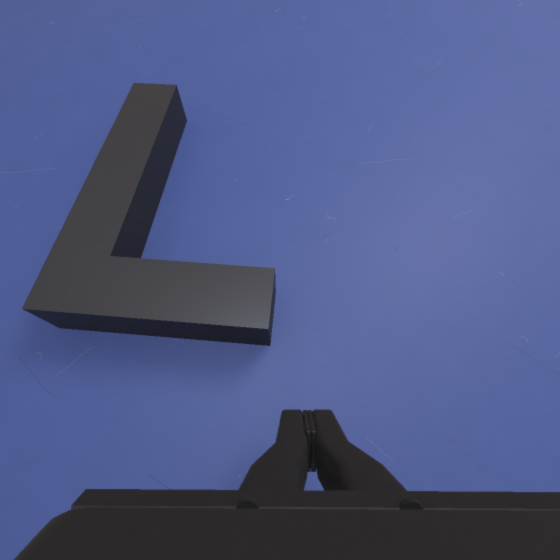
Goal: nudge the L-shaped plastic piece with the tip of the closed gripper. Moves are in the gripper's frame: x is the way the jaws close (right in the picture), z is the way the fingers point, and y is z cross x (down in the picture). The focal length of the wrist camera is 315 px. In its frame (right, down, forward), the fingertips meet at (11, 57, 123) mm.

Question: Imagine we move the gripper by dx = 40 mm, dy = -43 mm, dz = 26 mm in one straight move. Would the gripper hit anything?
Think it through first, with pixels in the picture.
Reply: Path of the gripper's tip: (307, 427) to (388, 308)
Height above the table: 20 mm to 19 mm
Nothing is in the way.
Answer: No
